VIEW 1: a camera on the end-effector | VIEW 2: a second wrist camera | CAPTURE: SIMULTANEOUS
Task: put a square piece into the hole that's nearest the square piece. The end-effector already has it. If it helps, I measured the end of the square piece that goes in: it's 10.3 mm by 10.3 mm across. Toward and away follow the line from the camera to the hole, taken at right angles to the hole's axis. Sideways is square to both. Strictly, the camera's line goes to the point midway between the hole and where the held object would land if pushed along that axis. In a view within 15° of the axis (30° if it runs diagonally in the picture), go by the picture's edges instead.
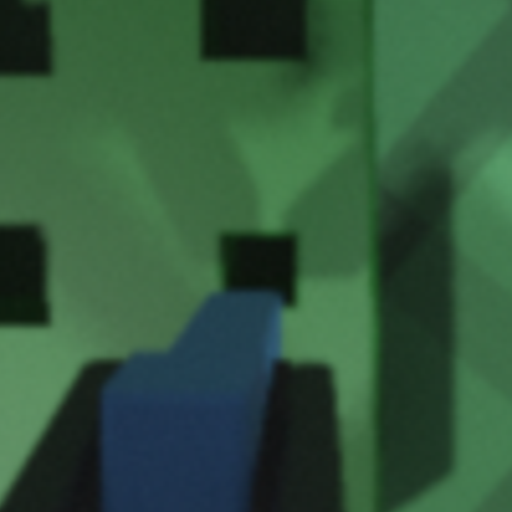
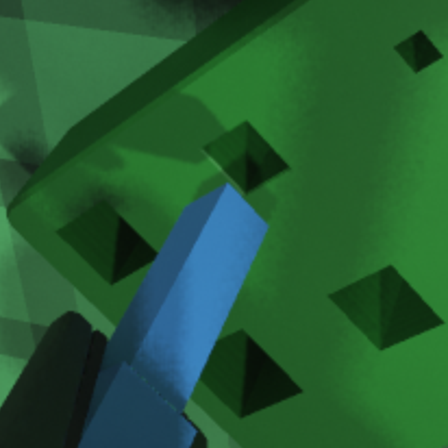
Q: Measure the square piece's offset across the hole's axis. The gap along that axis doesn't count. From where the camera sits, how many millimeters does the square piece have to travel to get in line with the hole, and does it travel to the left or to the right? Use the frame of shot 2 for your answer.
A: 2.0 mm, to the left
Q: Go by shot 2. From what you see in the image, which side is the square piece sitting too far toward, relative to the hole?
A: The right
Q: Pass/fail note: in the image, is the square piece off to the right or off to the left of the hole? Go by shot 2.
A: Off to the right
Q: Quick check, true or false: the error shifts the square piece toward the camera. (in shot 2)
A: True
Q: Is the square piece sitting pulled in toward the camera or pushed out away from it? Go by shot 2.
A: Pulled in toward the camera, 4.2 mm.
